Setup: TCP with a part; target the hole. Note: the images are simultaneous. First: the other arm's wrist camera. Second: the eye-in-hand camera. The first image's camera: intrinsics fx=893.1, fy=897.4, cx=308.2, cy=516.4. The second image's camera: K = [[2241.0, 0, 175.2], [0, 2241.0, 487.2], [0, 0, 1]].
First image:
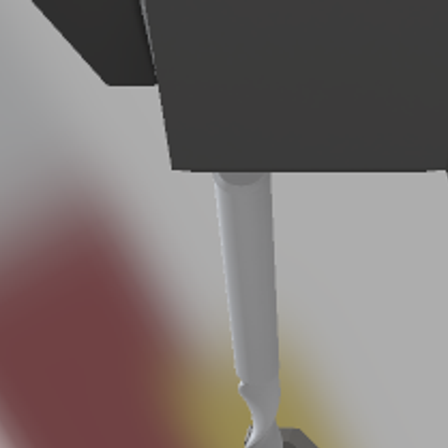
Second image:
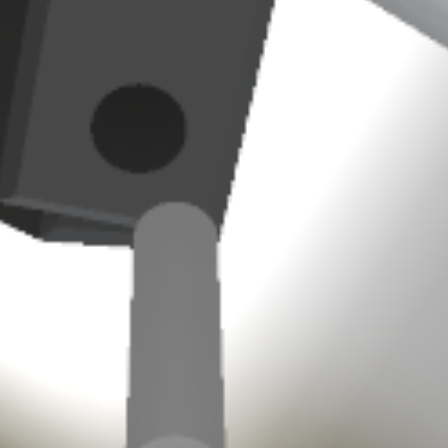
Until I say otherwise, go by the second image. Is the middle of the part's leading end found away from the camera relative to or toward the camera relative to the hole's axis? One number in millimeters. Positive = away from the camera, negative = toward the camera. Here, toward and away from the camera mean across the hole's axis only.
5.3

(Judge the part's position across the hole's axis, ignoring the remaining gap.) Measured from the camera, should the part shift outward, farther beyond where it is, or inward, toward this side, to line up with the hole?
Inward
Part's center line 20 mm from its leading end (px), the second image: (175, 343)
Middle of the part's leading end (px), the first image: (241, 169)
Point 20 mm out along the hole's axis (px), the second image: (135, 221)
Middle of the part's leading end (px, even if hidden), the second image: (175, 237)
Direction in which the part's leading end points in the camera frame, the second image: [0.00, -0.53, 0.85]
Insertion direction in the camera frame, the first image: [0.00, -0.49, -0.87]
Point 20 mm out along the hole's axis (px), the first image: (277, 240)
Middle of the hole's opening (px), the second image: (138, 129)
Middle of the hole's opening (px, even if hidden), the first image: (272, 112)
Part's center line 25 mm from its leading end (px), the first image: (252, 301)
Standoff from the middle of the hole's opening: 11.9 mm
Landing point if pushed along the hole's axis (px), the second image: (175, 182)
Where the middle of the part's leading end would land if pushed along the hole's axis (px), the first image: (235, 88)
